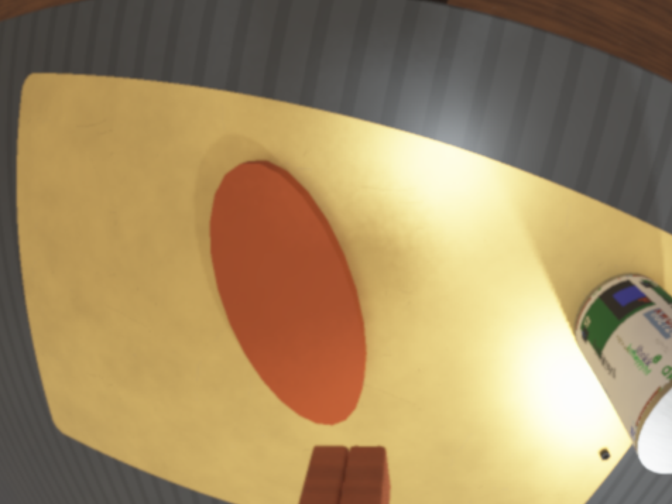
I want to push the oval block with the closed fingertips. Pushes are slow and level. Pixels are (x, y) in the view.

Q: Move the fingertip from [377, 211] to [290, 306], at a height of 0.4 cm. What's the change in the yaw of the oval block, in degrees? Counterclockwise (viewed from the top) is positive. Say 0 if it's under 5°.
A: 0
